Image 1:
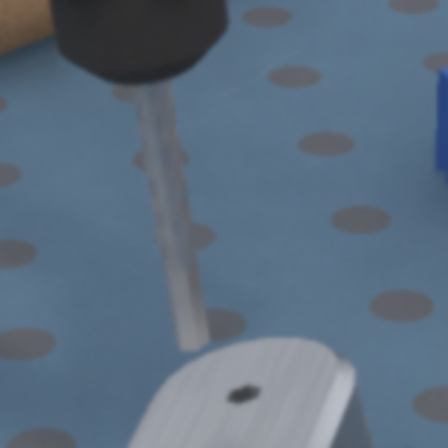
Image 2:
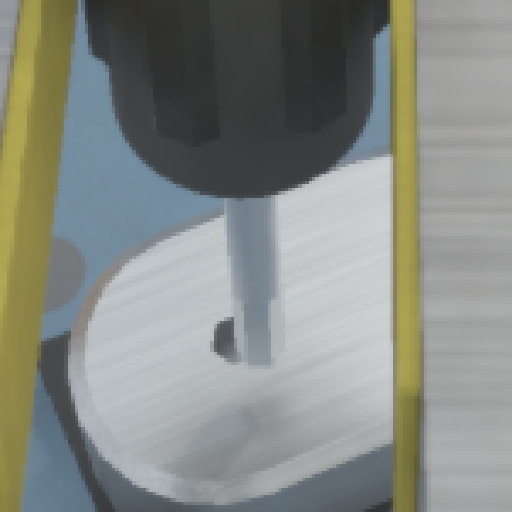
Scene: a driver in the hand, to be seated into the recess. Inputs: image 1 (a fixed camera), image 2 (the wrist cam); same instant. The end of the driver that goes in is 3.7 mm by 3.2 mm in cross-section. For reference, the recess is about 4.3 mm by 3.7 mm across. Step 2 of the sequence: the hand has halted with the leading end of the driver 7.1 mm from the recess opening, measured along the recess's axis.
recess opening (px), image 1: (243, 394)
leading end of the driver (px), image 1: (192, 343)
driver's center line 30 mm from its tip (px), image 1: (151, 85)
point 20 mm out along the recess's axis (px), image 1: (197, 227)
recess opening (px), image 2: (236, 339)
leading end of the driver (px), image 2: (260, 348)
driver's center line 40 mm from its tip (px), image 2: (240, 47)
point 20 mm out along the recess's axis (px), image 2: (226, 244)
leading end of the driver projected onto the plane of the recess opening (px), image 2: (263, 378)
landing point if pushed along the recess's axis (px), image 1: (209, 400)
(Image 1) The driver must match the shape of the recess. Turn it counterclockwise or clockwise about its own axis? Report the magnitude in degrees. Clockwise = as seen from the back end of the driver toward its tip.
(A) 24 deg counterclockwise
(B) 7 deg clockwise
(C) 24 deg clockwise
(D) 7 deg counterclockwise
A
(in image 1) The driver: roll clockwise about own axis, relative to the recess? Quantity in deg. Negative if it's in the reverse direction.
24
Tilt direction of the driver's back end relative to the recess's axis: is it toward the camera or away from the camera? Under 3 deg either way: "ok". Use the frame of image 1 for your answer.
toward
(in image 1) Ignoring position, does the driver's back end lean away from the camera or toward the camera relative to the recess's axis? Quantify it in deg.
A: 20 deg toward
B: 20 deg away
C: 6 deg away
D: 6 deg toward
D
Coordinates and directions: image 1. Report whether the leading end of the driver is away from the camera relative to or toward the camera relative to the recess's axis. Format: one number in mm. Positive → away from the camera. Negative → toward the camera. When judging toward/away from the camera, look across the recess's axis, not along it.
0.8
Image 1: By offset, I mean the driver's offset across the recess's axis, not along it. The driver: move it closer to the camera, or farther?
Closer
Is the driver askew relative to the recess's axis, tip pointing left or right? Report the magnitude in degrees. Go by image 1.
left, 6 deg
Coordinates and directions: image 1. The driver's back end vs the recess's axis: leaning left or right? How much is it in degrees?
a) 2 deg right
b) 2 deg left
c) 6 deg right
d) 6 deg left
c
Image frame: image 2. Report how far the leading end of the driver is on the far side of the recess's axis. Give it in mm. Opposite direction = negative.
-3.4
